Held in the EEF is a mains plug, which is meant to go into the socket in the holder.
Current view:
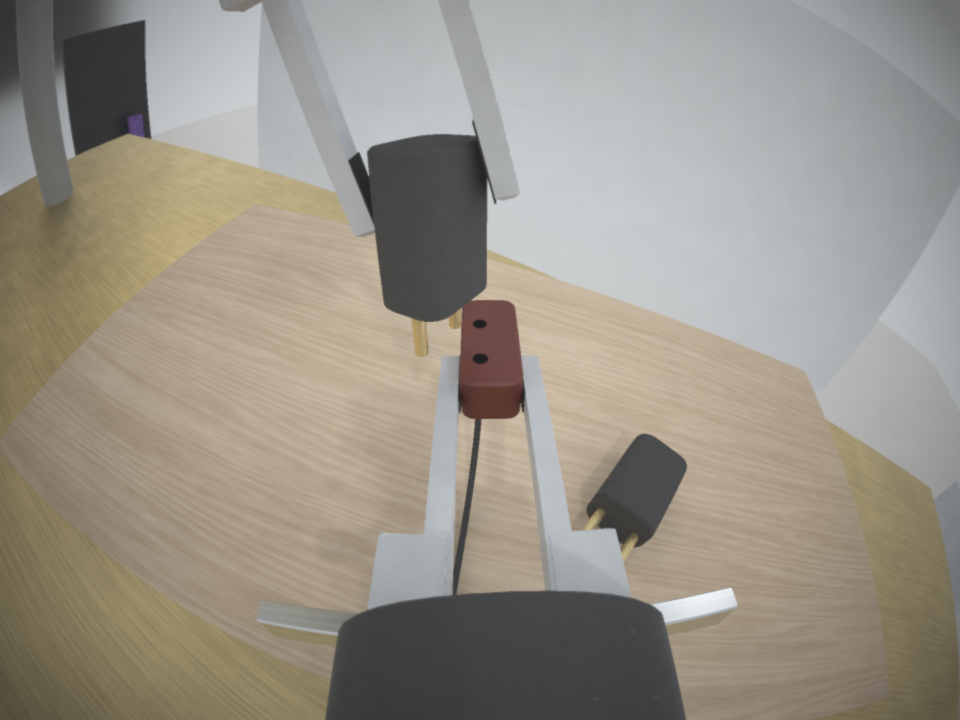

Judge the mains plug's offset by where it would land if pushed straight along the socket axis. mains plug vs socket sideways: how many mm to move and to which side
14.1 mm, right
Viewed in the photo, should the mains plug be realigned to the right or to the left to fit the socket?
Right
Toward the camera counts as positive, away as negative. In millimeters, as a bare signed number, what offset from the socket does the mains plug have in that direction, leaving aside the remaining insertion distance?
7.0
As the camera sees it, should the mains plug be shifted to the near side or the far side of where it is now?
the far side
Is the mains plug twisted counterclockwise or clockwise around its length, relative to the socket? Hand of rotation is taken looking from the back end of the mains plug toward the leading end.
clockwise
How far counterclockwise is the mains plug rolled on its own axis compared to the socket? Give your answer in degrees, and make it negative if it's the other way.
-32
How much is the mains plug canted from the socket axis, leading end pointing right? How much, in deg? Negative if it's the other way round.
-1
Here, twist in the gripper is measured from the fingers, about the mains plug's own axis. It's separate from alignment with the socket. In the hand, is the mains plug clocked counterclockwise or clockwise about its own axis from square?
clockwise
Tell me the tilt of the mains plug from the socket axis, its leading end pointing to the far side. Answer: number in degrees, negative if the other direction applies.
-6
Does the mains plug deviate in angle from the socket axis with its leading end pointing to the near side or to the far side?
near side
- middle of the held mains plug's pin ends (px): (439, 339)
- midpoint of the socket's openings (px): (480, 340)
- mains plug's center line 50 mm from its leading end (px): (430, 191)
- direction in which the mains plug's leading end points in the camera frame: [0.00, 0.80, 0.60]
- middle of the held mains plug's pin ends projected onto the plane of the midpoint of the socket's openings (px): (440, 355)
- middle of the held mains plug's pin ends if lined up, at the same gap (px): (480, 324)
